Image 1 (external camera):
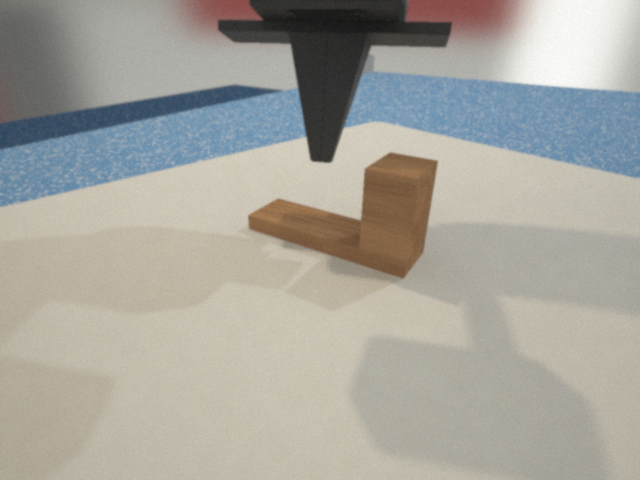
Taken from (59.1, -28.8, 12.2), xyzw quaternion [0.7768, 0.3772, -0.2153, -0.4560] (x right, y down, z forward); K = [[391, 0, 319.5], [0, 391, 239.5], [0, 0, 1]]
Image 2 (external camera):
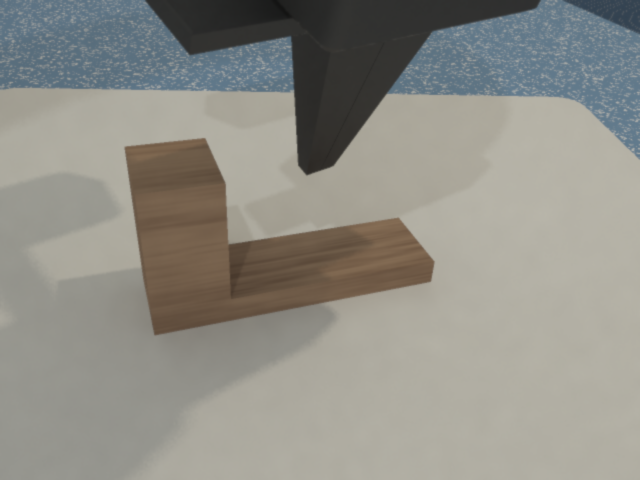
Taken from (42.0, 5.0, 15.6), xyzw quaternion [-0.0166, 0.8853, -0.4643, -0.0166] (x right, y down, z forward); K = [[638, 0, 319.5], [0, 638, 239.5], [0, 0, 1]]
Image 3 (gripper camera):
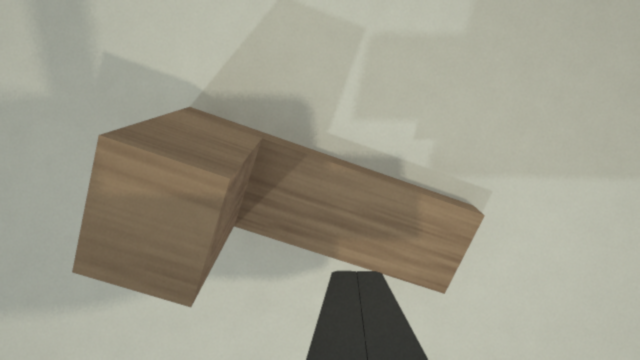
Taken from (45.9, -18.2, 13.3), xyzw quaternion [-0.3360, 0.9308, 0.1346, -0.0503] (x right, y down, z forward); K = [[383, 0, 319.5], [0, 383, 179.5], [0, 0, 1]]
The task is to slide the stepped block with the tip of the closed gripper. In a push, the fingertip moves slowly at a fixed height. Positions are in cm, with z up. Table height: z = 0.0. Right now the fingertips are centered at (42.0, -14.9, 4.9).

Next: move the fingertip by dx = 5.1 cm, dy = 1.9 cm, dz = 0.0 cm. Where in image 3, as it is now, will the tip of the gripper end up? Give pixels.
(140, 208)

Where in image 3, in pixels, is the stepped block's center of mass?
(256, 198)

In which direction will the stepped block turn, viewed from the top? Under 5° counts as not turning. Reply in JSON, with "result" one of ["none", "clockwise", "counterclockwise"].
{"result": "none"}
